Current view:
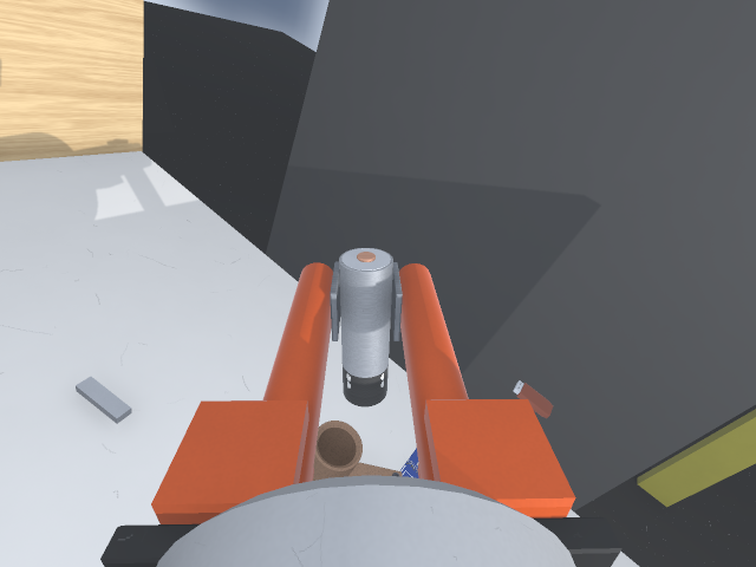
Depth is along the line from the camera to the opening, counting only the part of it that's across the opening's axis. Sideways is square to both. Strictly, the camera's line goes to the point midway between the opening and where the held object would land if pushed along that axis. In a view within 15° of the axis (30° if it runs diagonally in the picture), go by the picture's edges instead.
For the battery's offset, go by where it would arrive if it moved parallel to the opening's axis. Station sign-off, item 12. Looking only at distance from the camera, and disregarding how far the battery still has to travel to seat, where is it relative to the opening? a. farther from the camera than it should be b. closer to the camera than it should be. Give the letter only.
a

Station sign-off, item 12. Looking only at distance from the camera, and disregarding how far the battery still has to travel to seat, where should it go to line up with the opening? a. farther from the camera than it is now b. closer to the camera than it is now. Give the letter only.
b

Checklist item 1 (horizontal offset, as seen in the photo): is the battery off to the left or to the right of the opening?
Left

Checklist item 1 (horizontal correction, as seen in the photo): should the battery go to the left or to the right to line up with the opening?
Right

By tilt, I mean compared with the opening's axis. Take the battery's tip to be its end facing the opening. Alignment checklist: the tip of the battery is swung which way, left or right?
right

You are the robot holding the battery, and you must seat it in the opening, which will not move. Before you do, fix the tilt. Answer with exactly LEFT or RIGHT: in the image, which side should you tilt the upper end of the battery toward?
RIGHT

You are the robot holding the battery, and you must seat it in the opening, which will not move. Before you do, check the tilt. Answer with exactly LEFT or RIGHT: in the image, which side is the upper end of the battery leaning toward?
LEFT
